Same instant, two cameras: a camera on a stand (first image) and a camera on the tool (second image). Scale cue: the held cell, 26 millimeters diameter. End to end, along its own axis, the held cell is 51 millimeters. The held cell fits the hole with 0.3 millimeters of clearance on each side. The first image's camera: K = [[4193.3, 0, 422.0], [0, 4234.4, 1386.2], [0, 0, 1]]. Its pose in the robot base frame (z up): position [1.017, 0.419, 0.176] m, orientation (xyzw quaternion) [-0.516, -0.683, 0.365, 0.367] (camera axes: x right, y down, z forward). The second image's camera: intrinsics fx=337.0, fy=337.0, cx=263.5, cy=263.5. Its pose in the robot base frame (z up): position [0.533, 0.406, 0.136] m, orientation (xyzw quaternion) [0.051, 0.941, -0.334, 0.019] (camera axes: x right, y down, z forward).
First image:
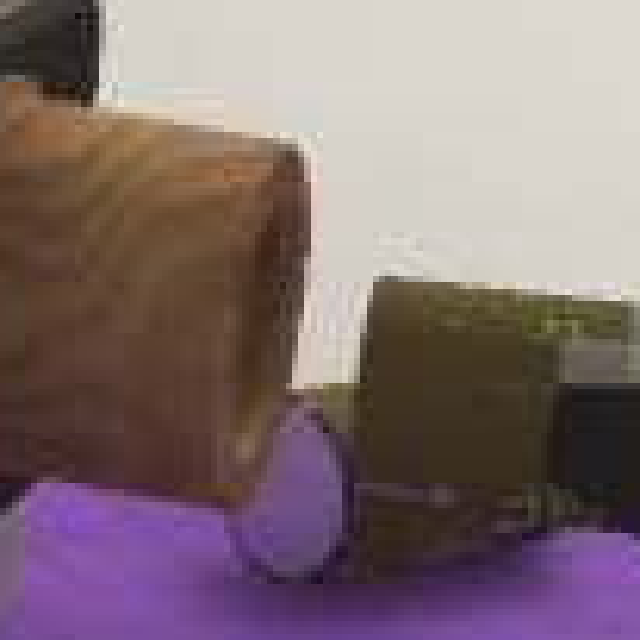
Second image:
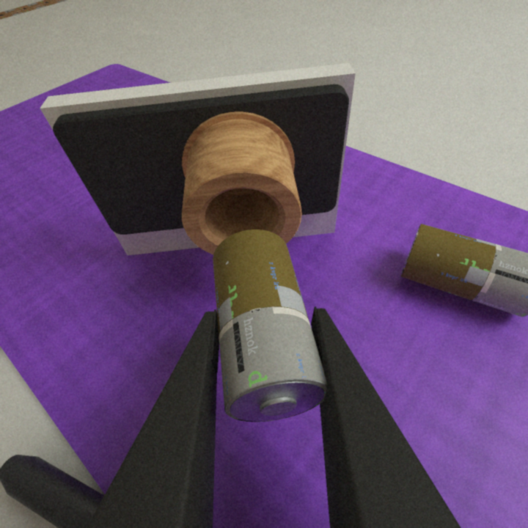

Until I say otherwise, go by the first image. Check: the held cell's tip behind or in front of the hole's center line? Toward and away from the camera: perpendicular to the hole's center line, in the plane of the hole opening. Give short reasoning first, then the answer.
The first image: tip at (366, 390), hole at (266, 330)
The second image: tip at (250, 257), hole at (242, 221)
Let g be the gap along the axis, d the offset away from the first image's camera, and s the offset downward in the first image
s ≈ 4.7 mm
In the first image it looks 12.6 mm out along the axis: 0.98 g + 0.2 d = 12.6
In the second image it looks 2.0 mm across the axis (right is positive): 0.98 d - 0.18 s = 2.0
Solving: g = 12.3 mm, d = 2.9 mm
Answer: Behind
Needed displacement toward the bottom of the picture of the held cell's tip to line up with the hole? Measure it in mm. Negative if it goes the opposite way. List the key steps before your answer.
Tip at (366, 390), hole at (266, 330)
Gap along the axis ≈ 12.3 mm
Pushed straight in, it lands at (264, 372)
Its miss has a component of 41.3 px toward the bottom of the picture
Scale that way ≈ 8.87 px/mm
Offset = 41.3 / 8.87 = 4.7 mm
Answer: -4.7
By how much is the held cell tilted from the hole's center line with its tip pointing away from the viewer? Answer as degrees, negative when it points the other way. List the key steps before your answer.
If it were straight, the held cell would be seen about 80° from end-on
It's seen about 84° from end-on
Its tail end leans 84 - 80 = 4° away from the viewer, so its tip points toward the viewer
Answer: -4
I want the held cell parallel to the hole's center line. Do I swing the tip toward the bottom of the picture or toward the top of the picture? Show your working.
Tip at (366, 390)
20 mm back along its center line: (535, 409)
If it were straight, that would be at (533, 420)
The difference has a component of 11.8 px toward the top of the picture
At about 8.89 px/mm, that's 11.8 / 8.89 = 1.3 mm
Its tail end leans asin(1.3 / 20) = 4° that way, so its tip points toward the bottom of the picture
Answer: Up
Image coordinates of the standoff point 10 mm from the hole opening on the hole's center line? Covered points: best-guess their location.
(349, 345)
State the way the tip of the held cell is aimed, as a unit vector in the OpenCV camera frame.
[-0.99, -0.12, 0.07]
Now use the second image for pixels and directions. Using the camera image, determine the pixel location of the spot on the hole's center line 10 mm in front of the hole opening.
(244, 242)
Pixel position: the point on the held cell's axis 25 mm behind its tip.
(262, 318)
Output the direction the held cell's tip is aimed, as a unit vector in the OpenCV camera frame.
[-0.16, -0.73, 0.67]
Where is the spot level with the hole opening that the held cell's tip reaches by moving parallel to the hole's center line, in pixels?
(248, 231)
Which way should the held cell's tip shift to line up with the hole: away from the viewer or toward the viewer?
Toward
